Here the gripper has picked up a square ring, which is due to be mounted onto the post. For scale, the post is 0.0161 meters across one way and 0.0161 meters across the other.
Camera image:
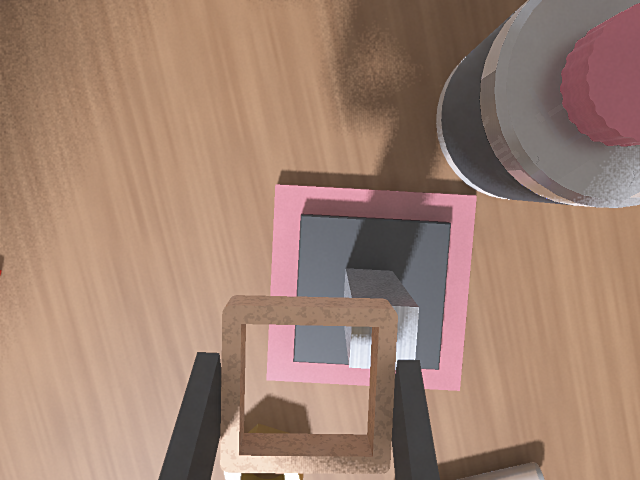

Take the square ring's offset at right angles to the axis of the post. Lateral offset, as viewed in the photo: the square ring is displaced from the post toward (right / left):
Left
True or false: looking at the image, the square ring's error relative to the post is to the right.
False
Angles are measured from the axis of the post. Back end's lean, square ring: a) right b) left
a
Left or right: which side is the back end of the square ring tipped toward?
Right
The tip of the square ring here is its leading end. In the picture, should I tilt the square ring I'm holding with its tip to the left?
No
